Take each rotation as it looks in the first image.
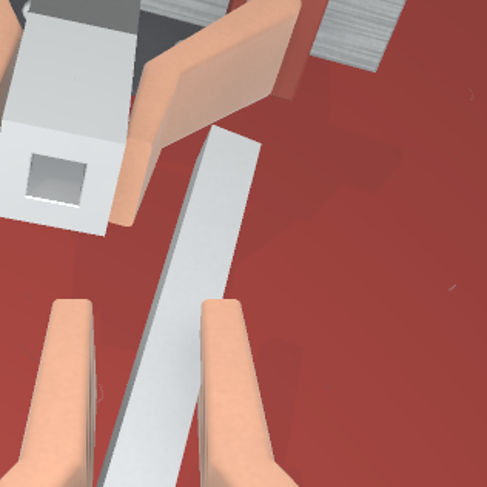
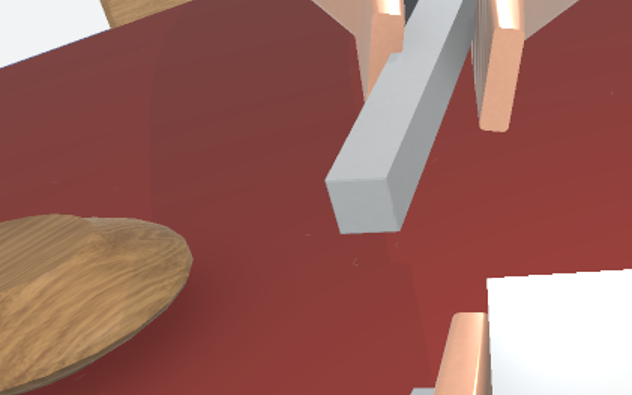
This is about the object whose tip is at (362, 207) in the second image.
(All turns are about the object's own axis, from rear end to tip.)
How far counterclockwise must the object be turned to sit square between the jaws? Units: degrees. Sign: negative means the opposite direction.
16
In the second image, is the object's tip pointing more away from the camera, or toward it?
Toward
